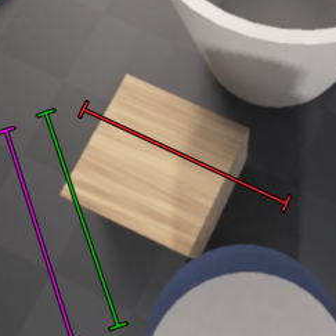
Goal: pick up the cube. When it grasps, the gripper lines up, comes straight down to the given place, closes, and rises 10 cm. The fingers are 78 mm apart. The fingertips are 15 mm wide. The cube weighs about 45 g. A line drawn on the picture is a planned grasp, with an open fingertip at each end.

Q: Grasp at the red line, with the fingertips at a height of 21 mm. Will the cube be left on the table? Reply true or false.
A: false
